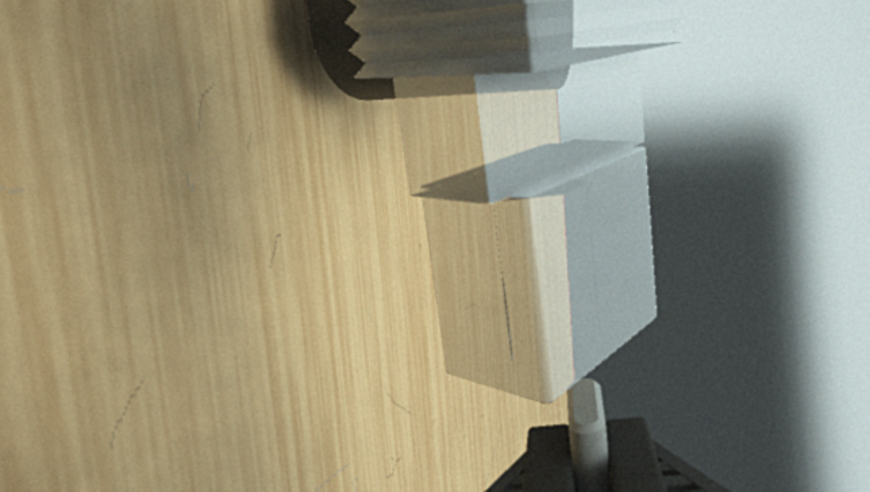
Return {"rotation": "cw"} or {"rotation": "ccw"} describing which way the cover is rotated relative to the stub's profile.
{"rotation": "cw"}

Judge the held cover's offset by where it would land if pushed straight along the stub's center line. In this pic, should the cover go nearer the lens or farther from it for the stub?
Farther

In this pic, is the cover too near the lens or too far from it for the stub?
Too near

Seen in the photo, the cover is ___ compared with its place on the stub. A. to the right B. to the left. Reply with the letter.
B
